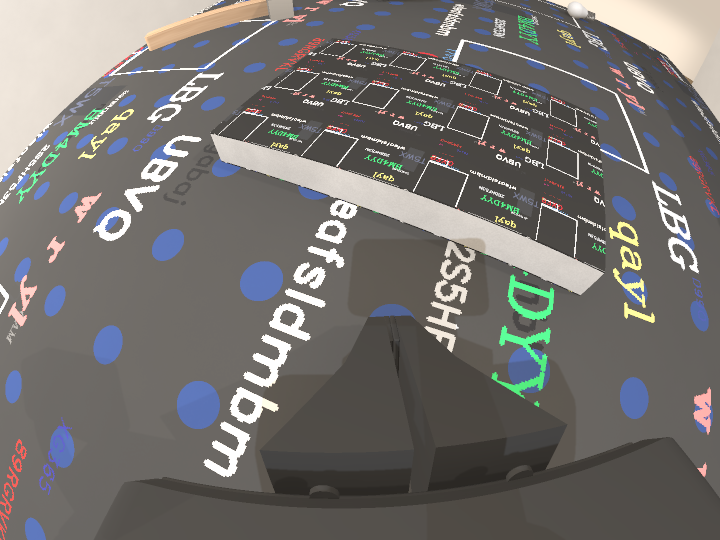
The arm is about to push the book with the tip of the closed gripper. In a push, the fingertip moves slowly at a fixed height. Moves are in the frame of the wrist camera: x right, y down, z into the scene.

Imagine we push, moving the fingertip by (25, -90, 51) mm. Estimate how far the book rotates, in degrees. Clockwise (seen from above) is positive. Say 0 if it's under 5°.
0
